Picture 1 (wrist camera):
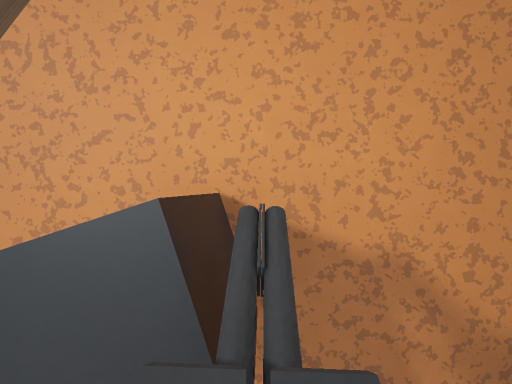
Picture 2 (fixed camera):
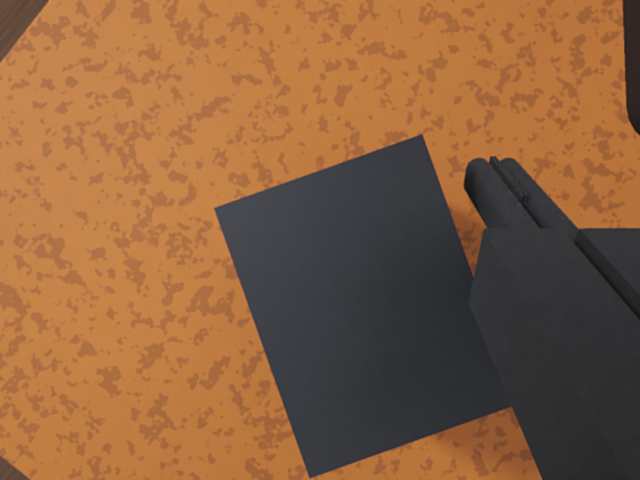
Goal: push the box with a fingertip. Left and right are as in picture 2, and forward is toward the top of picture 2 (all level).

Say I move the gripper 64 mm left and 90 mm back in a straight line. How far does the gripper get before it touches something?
About 7 mm
